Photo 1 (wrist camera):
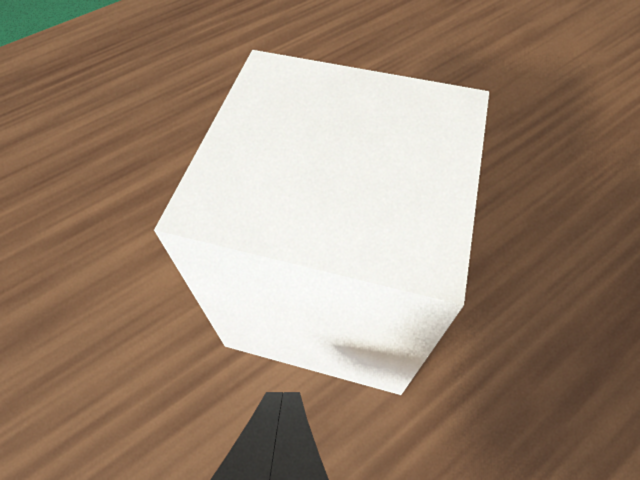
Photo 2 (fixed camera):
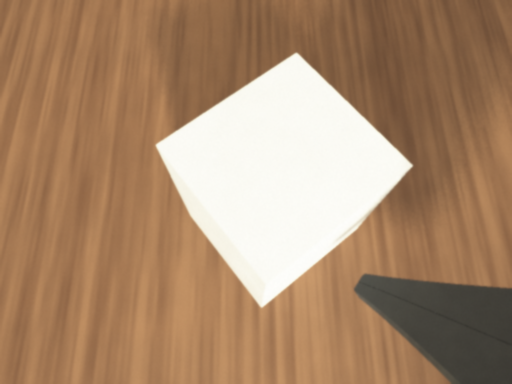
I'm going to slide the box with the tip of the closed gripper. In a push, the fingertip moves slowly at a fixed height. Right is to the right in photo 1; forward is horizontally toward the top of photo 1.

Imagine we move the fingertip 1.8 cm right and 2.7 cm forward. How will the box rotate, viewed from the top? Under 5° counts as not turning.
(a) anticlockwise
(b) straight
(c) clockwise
a
